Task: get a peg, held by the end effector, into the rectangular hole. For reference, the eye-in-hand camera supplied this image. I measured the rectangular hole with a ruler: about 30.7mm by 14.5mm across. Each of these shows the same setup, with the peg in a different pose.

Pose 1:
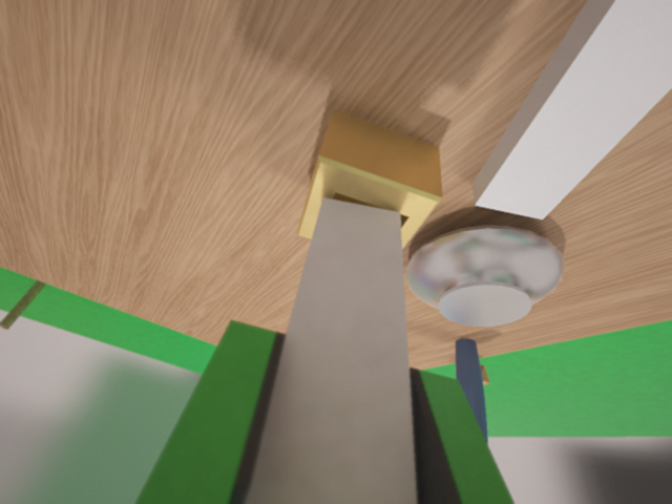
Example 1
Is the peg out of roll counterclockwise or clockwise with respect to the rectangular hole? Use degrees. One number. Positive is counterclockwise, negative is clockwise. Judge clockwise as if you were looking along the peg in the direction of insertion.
9
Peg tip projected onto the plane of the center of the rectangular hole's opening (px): [358, 215]

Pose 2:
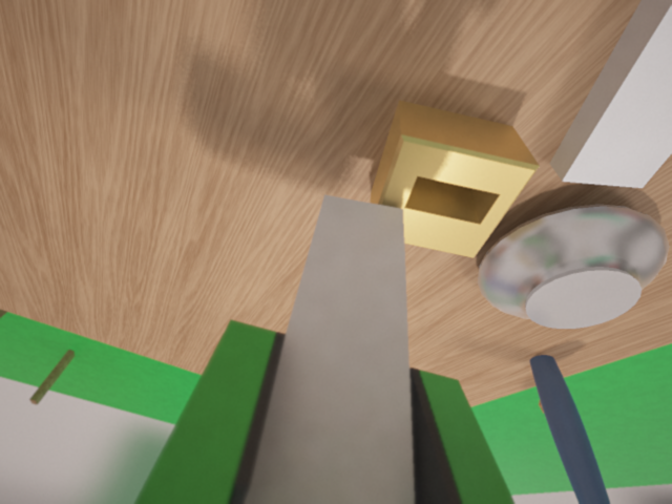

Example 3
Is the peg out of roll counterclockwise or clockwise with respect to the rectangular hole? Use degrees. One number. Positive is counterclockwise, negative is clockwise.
3
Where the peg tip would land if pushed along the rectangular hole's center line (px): [360, 212]
